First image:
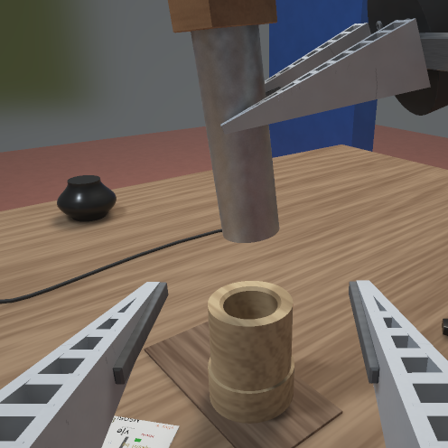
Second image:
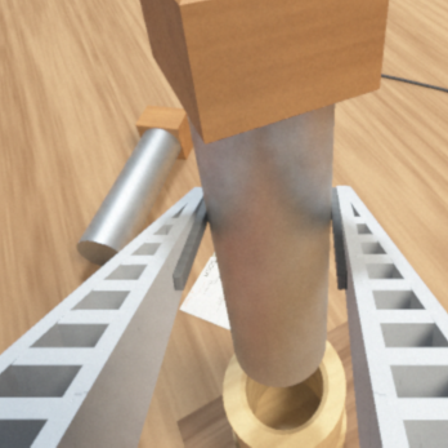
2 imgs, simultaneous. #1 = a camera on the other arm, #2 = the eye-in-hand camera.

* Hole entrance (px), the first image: [250, 301]
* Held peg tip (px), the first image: [251, 230]
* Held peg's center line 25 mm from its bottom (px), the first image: [245, 187]
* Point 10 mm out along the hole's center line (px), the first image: [250, 286]
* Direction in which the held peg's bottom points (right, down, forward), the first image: [0.09, 0.91, 0.41]
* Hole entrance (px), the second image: [284, 383]
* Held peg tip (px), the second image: [280, 339]
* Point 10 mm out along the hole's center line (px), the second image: [283, 374]
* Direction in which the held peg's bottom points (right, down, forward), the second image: [0.02, 0.79, 0.61]
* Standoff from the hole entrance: 44.5 mm
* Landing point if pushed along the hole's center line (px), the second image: [286, 386]
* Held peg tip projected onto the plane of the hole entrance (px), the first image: [252, 300]
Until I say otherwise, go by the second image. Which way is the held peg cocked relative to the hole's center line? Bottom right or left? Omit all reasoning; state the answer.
Left
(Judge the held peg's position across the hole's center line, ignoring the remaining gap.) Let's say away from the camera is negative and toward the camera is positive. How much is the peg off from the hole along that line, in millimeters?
+1.2 mm
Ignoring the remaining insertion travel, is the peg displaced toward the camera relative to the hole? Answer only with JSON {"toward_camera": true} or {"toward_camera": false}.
{"toward_camera": true}
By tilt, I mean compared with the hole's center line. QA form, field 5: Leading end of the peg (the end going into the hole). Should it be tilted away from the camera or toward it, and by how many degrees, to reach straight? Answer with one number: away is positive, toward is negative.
5.9°
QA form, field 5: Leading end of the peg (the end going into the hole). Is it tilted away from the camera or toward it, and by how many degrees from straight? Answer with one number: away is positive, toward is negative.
-5.9°
